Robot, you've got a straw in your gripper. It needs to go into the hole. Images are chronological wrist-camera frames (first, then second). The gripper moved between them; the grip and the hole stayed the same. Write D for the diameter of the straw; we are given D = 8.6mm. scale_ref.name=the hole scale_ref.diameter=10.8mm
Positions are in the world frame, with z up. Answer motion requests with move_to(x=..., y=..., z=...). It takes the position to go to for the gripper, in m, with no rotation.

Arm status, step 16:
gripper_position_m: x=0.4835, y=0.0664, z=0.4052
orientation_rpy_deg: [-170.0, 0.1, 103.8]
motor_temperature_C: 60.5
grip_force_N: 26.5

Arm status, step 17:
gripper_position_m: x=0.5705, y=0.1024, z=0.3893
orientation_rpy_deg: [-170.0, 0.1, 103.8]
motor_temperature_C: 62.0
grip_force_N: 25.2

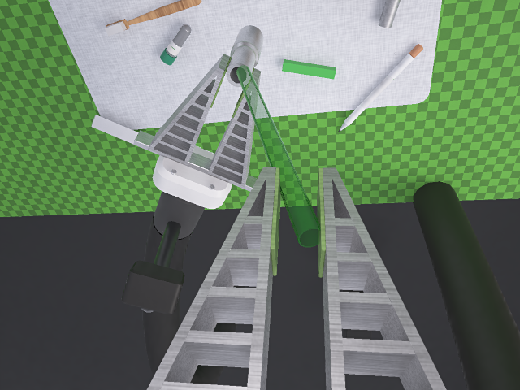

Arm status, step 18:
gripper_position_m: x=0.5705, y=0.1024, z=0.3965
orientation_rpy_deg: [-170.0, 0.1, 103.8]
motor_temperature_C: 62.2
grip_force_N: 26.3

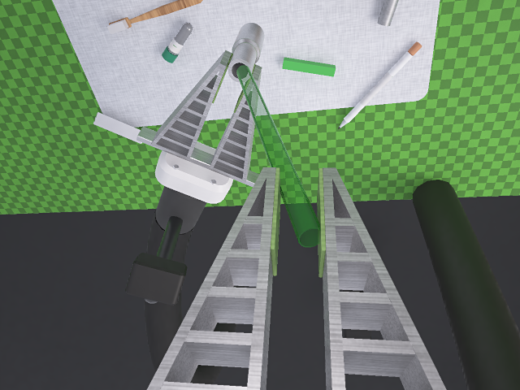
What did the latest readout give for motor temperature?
62.2 C

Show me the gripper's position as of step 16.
x=0.4835, y=0.0664, z=0.4052

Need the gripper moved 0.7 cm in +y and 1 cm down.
move_to(x=0.5705, y=0.1094, z=0.3865)
